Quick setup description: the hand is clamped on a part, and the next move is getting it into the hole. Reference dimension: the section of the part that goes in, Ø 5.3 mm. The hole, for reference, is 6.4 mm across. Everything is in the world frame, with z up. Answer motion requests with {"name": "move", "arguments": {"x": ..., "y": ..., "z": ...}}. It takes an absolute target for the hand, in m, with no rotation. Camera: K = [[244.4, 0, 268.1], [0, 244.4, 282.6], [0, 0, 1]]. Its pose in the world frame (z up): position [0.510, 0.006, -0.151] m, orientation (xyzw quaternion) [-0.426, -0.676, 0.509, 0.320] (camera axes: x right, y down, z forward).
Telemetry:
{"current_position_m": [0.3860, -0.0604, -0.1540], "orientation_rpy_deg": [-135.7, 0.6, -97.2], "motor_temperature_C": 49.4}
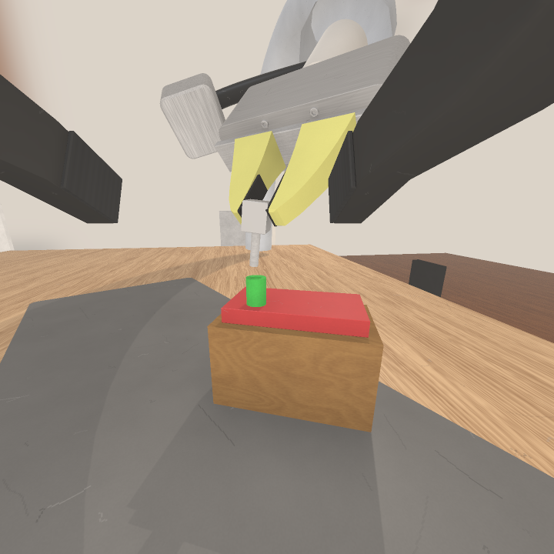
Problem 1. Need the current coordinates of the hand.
[0.3860, -0.0604, -0.1540]
